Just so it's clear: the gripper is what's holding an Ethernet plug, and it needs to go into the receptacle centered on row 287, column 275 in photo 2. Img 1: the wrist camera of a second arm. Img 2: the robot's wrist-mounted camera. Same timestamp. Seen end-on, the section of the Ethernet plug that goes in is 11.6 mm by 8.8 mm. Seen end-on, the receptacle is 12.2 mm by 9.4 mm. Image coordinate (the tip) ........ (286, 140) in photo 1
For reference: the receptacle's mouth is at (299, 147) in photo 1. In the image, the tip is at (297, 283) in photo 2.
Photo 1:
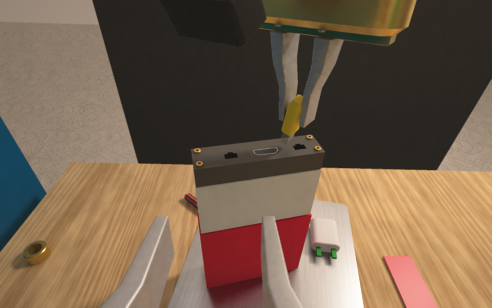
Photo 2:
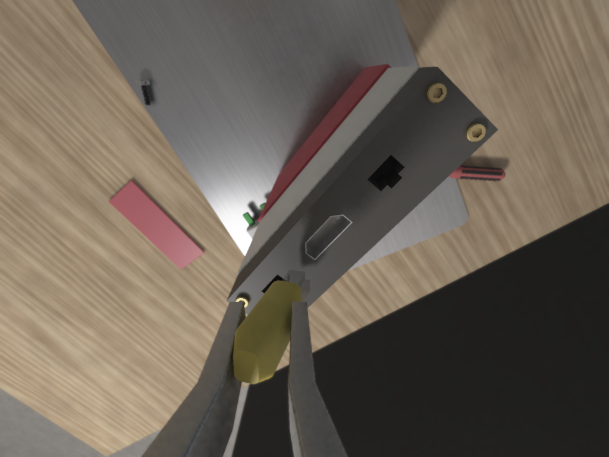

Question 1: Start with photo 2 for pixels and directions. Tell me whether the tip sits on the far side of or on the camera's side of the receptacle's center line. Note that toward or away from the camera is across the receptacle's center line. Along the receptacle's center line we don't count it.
camera's side
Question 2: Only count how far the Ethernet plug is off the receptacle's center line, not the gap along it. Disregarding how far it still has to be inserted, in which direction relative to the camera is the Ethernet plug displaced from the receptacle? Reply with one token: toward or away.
toward
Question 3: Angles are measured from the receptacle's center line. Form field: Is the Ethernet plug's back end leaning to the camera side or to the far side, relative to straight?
The back end leans 7° to the camera side.
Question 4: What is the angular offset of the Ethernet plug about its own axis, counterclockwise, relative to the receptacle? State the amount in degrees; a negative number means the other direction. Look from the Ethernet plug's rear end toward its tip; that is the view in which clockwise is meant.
39
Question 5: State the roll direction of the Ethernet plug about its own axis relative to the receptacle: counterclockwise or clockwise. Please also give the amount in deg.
39° counterclockwise
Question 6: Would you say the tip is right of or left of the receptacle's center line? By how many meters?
0.009 m right
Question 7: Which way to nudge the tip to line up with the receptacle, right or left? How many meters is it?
0.009 m left
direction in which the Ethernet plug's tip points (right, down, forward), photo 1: [-0.08, 0.62, 0.78]
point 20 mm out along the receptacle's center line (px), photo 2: (268, 317)
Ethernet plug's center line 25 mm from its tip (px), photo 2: (277, 315)
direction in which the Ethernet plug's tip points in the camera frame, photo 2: [0.25, -0.28, 0.93]
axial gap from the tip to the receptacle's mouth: 0.008 m
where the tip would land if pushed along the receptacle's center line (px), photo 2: (298, 272)
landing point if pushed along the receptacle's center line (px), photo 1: (285, 147)
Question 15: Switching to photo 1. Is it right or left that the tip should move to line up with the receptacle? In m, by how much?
0.013 m right
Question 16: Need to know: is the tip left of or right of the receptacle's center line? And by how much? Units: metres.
0.013 m left
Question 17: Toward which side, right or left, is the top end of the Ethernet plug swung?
right
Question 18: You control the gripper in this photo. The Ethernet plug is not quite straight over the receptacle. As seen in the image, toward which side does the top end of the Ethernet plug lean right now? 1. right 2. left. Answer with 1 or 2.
1
